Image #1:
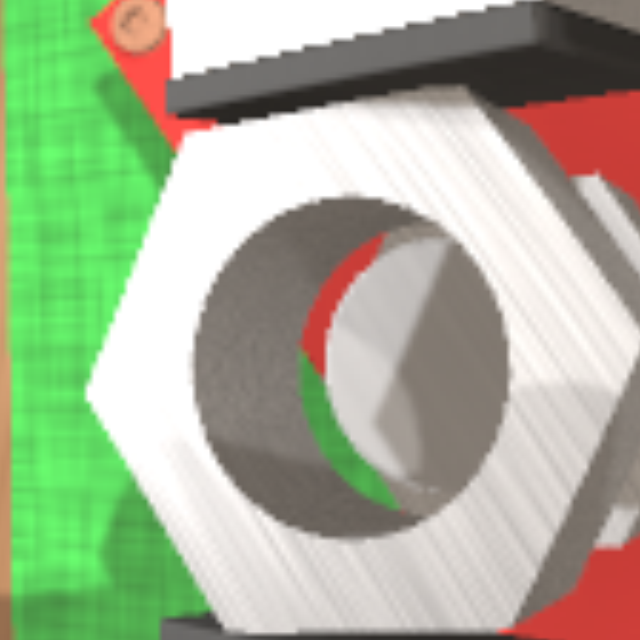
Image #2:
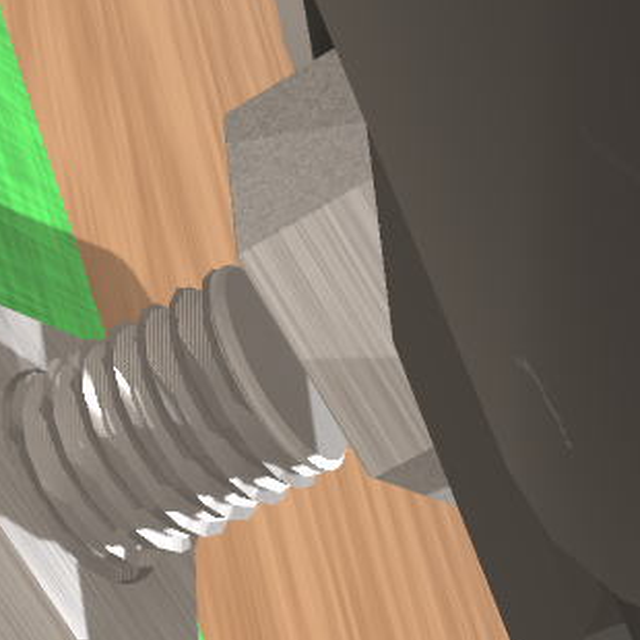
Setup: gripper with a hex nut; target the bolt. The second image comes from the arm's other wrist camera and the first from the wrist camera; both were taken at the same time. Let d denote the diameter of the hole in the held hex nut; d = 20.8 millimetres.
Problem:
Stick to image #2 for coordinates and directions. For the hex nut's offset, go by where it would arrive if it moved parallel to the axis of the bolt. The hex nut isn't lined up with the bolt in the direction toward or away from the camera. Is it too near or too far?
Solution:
Too near
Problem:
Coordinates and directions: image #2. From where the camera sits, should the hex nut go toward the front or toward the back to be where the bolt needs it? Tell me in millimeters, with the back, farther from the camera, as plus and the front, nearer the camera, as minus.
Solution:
+1.1 mm
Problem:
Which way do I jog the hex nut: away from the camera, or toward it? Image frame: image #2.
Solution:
away
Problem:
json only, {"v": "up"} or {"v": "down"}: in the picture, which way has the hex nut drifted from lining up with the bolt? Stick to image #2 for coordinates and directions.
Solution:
{"v": "up"}
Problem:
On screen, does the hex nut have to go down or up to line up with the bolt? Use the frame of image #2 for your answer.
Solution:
Down
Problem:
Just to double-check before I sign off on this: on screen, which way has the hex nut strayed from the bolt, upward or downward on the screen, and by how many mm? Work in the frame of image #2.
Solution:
Upward, 1.0 mm
